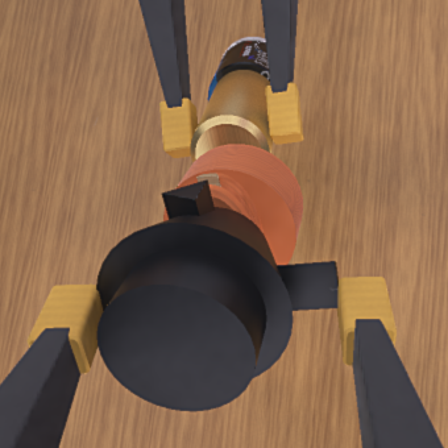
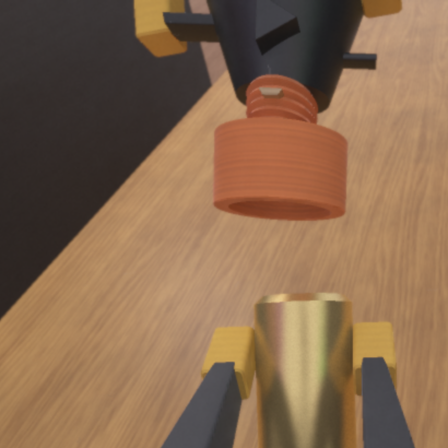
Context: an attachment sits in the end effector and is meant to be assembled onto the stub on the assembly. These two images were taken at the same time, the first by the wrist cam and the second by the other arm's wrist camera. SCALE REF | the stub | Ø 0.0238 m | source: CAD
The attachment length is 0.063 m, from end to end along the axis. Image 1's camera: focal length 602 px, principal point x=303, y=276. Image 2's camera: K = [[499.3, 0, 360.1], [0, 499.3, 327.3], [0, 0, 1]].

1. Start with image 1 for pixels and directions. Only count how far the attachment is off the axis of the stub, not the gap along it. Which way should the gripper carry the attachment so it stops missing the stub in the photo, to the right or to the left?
It should carry it to the left.
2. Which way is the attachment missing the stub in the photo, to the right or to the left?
It's missing it to the right.
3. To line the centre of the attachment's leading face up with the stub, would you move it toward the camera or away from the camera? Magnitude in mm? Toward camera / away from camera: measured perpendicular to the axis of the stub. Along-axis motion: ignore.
Toward, 1.5 mm
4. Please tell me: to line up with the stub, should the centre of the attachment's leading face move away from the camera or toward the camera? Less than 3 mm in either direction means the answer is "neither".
neither
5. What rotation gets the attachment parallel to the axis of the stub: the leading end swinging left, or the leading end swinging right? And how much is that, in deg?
Left, 5.2 degrees
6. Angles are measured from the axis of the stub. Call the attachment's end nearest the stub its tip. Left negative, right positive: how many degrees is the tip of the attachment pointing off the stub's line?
5.2°
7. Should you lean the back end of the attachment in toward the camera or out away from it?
away
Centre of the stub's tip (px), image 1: x=229, y=156
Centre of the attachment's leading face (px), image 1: x=242, y=202
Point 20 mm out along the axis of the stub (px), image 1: x=219, y=187
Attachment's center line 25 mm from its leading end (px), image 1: x=222, y=248
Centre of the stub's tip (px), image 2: x=303, y=296
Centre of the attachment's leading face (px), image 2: x=280, y=210
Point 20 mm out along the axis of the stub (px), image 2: x=300, y=214
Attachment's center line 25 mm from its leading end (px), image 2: x=283, y=109
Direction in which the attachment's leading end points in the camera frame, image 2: [-0.04, 1.00, 0.06]
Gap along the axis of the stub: 22.1 mm
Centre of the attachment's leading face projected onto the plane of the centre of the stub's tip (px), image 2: x=283, y=298
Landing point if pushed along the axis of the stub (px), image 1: x=250, y=167
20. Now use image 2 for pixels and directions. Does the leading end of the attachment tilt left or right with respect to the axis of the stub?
Left
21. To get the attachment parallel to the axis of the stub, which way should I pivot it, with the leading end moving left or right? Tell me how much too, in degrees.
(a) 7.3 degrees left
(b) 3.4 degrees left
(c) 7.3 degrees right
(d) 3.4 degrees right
d
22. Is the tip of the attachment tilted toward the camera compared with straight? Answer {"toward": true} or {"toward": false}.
{"toward": false}
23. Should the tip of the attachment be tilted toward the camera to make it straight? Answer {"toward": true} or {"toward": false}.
{"toward": true}
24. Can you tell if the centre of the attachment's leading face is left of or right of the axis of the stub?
Left
